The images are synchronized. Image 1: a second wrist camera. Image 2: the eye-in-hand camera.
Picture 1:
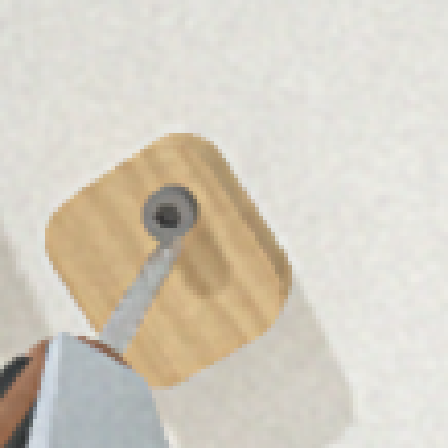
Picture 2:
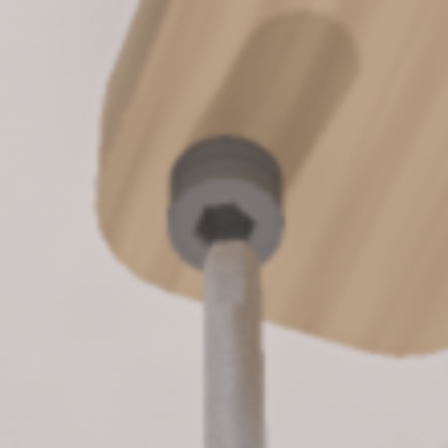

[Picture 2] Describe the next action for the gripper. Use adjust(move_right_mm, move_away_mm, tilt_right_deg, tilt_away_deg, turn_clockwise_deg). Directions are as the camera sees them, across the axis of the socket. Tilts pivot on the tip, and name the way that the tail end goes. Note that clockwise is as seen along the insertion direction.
adjust(-0.5, 4.1, -1, 3, -2)
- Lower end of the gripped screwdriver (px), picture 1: (171, 245)
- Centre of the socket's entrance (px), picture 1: (167, 216)
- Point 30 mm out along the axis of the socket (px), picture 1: (132, 254)
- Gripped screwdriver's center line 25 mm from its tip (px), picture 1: (146, 286)
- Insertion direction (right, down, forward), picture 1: [0.27, -0.23, 0.94]
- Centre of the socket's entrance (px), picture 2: (225, 228)
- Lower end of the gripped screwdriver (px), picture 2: (231, 260)
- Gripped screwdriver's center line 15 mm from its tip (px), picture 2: (233, 362)
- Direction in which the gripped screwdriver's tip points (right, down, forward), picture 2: [-0.02, -0.64, 0.77]
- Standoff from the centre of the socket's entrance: 10.7 mm
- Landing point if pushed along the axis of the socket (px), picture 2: (232, 188)
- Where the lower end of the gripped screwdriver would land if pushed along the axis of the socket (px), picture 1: (182, 232)
